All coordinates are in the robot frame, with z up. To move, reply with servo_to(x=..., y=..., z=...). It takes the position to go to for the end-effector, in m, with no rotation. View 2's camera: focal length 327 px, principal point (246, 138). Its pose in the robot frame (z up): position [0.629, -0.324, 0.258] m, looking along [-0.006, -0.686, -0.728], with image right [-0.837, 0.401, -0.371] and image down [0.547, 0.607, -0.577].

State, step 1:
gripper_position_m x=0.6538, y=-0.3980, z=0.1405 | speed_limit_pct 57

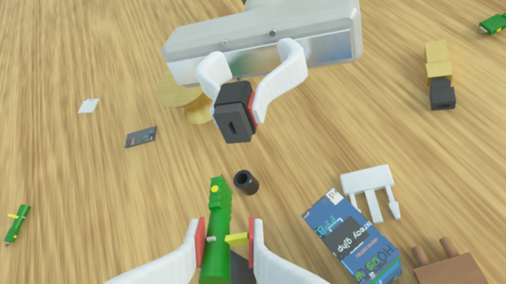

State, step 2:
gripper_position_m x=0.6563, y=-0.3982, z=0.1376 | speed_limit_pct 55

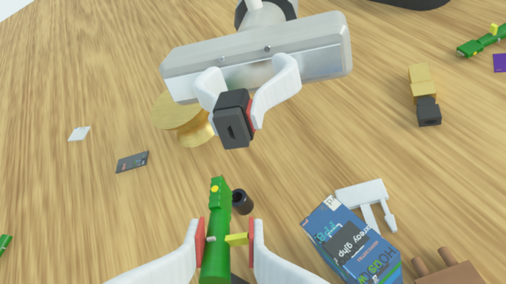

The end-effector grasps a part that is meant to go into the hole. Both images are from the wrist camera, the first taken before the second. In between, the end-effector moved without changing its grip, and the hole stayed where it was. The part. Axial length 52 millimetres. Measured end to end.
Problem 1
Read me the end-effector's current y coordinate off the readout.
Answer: -0.3982 m
